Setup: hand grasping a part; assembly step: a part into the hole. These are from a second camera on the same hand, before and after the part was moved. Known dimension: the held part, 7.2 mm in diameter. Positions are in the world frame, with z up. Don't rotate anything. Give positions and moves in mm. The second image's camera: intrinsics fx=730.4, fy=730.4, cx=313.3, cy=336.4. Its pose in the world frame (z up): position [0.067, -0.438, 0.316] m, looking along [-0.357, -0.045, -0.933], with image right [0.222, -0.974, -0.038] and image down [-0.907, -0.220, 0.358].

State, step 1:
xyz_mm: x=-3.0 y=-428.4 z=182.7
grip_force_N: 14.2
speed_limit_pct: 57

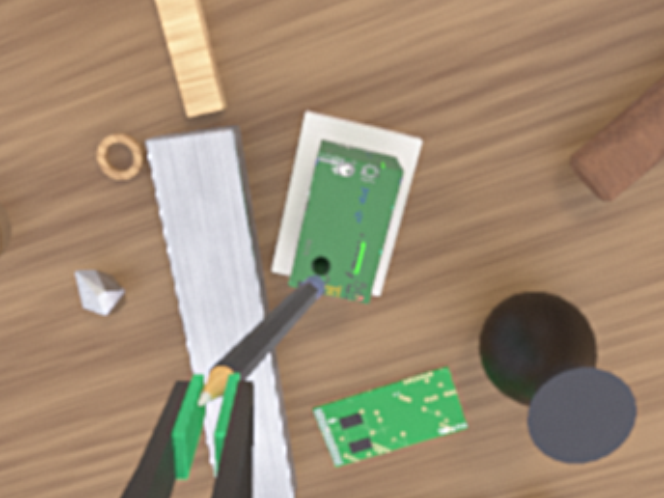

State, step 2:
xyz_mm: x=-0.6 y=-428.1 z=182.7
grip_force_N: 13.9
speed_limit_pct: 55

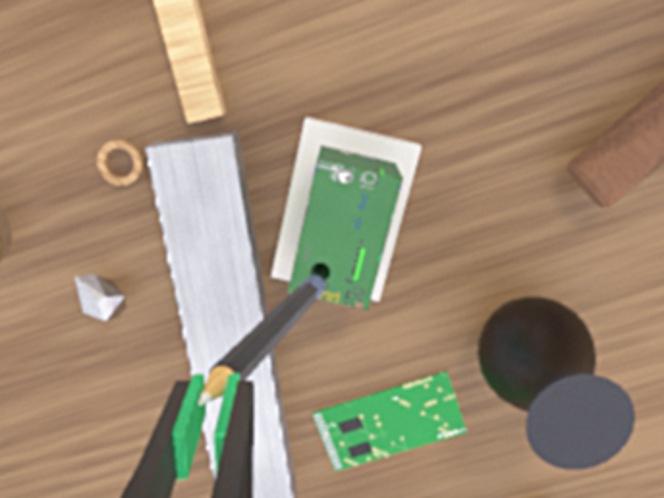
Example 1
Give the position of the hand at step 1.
x=-3.0 y=-428.4 z=182.7

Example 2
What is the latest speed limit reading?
55%
